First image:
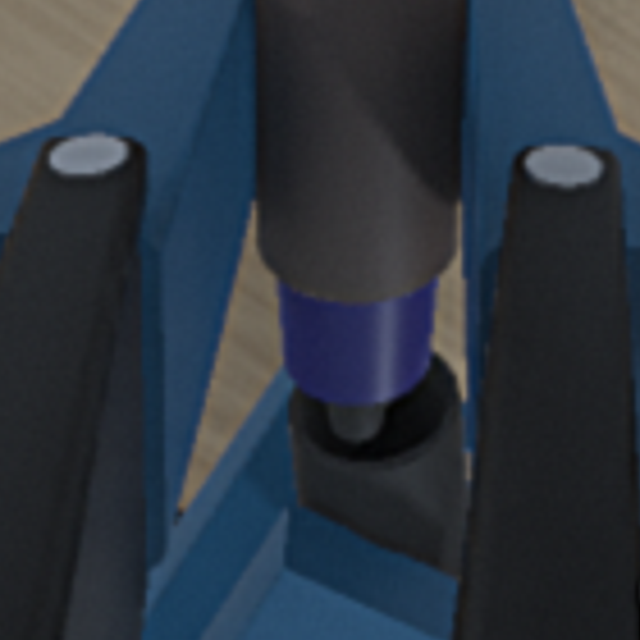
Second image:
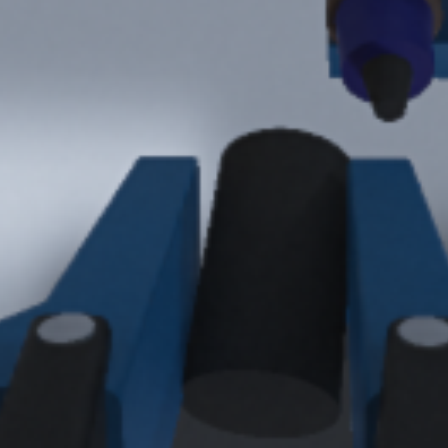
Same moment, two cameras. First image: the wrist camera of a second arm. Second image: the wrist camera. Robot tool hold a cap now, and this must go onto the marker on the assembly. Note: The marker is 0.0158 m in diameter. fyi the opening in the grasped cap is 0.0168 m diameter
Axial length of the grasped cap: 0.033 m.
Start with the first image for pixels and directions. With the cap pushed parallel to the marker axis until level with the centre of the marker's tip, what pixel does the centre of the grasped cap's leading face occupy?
(375,321)
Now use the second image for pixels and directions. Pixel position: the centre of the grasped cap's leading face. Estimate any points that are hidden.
(287,167)
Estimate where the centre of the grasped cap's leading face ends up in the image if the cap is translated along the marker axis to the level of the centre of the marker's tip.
(289,117)
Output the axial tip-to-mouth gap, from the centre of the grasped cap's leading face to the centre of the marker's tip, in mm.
10 mm
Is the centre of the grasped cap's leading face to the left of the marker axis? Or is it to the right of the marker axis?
Left
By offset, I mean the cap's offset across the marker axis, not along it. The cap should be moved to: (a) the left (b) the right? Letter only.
b
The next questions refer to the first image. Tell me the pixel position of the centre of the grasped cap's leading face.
(374,398)
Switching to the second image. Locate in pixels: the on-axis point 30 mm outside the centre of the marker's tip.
(401,290)
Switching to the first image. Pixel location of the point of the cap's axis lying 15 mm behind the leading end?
(384,506)
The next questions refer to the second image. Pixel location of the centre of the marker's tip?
(389,110)
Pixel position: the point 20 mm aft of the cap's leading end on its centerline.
(271,300)
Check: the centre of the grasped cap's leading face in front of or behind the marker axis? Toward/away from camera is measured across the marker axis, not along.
Behind
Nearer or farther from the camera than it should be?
farther
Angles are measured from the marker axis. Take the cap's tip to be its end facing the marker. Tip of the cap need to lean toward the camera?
No
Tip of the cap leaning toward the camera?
Yes
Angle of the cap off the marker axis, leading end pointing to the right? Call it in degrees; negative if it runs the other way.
+4
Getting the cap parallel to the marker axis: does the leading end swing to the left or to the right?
Left
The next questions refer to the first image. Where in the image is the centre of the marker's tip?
(356,422)
